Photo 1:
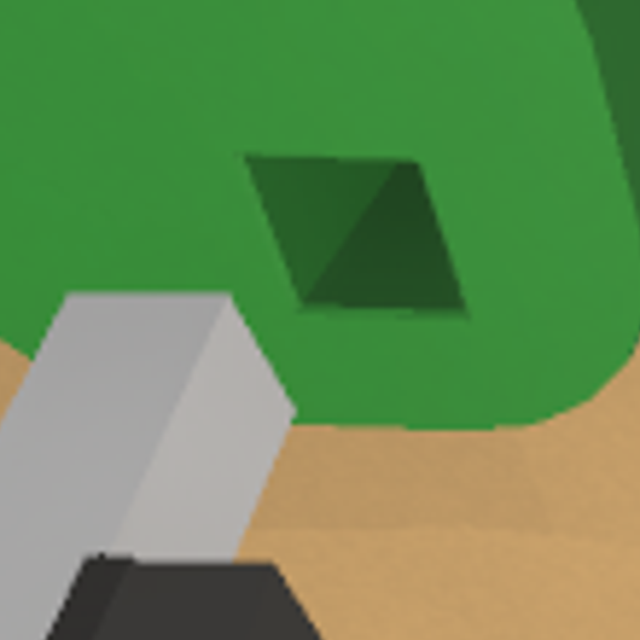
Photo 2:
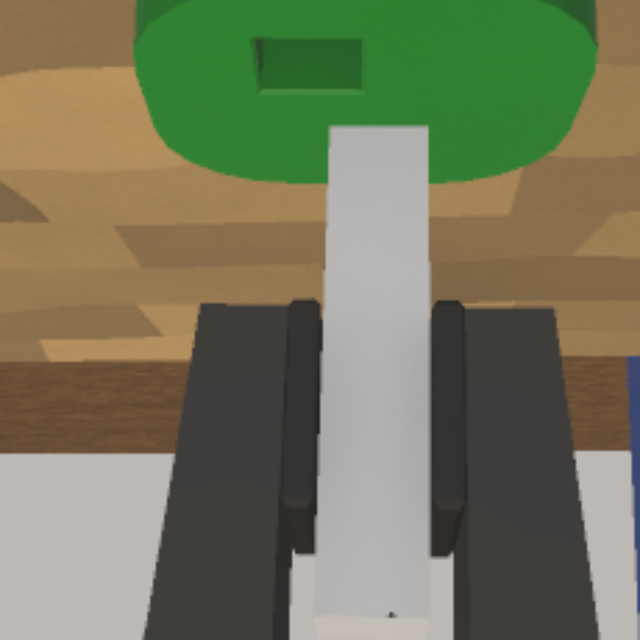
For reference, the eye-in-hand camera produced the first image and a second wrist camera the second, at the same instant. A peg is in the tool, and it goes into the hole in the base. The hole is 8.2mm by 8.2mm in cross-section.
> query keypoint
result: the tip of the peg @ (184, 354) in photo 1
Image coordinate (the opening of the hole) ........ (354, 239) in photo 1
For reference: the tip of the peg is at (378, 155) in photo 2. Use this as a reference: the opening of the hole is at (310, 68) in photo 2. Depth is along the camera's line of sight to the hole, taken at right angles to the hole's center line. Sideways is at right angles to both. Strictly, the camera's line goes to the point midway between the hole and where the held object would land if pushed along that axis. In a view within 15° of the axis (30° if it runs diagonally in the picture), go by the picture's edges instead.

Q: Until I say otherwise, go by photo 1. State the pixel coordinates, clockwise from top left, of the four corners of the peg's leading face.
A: (67, 293), (228, 294), (295, 411), (143, 409)

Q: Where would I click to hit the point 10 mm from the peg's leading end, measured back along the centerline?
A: (107, 518)

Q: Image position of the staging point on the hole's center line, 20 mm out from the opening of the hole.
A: (177, 501)

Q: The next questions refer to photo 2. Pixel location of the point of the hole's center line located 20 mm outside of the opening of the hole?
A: (307, 313)

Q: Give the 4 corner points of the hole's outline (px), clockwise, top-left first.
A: (254, 40), (363, 40), (361, 93), (261, 92)

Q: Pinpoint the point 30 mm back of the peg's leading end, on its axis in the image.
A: (372, 536)

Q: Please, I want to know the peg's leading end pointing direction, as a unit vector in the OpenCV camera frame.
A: [0.03, -0.94, 0.35]

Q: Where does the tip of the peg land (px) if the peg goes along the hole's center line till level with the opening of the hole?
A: (378, 59)

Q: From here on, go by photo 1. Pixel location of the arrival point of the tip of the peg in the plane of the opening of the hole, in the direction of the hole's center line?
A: (253, 258)

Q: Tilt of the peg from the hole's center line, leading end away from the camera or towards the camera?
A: Towards

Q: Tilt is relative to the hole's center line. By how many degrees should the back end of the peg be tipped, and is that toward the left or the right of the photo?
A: 7°, toward the left.

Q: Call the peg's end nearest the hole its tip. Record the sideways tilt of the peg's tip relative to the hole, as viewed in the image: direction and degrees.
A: Left, 7°

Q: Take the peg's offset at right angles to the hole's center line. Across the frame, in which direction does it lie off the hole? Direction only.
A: left

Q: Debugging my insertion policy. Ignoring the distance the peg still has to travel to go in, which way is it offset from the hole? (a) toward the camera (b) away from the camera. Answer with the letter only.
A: b

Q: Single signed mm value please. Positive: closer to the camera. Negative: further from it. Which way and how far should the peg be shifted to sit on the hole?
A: 5
